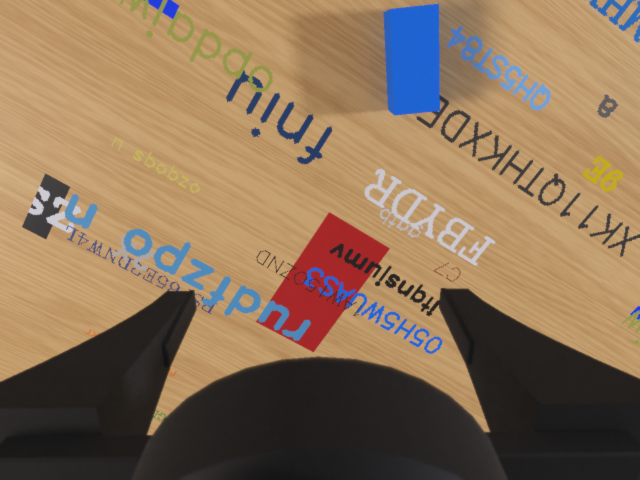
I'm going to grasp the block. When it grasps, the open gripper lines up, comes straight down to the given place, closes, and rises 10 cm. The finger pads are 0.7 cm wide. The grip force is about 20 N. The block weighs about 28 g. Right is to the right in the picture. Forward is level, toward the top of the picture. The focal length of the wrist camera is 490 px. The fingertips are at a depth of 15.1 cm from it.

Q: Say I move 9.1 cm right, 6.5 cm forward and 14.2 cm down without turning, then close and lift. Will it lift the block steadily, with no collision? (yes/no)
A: no

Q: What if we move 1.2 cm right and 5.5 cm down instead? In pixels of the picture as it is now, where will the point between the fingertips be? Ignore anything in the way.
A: (346, 235)

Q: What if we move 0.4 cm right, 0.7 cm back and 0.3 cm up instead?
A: (330, 325)

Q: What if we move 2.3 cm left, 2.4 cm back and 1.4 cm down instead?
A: (251, 340)

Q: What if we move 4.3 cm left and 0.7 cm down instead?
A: (185, 288)
